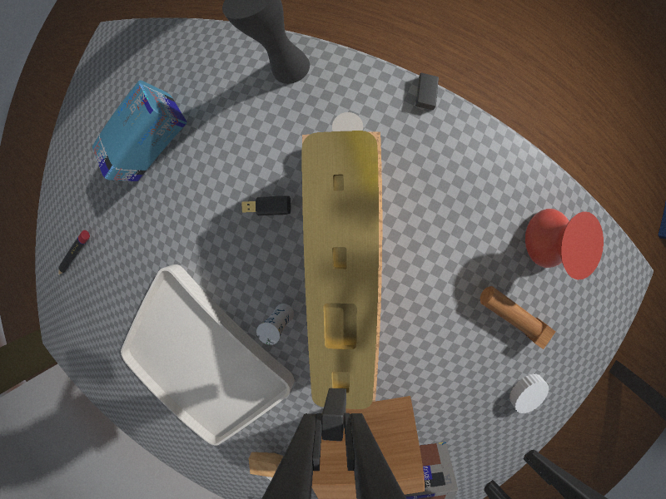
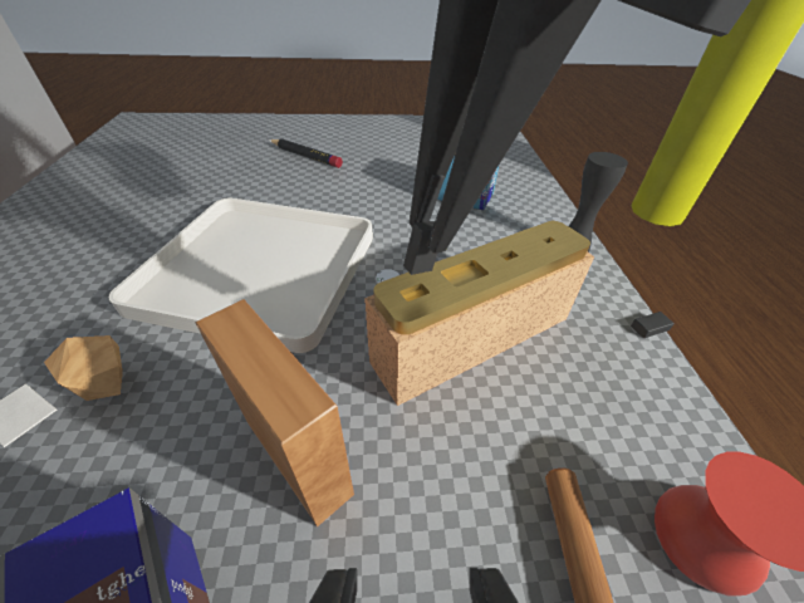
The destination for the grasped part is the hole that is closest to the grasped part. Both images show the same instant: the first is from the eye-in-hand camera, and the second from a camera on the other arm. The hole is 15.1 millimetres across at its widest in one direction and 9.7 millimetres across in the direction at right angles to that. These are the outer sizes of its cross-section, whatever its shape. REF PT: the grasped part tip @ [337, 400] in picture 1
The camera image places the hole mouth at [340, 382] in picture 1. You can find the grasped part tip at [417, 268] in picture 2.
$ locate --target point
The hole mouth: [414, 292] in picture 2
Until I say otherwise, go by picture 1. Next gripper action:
Swing the grasped part's back end 11° further from the camera, pivoting on its tip. Shift the grasped part 1 mm further from the camera. Then guide it straight in.
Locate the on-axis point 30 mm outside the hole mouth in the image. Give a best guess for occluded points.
[334, 419]
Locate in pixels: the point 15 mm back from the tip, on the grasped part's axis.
[334, 415]
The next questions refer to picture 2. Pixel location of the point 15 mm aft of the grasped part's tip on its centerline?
[424, 245]
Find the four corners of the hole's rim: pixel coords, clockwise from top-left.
[398, 291], [421, 282], [430, 292], [407, 302]
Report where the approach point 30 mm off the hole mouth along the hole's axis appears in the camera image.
[417, 248]
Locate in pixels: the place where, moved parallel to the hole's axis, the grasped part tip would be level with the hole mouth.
[416, 291]
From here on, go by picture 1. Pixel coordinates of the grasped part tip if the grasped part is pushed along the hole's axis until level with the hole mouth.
[340, 381]
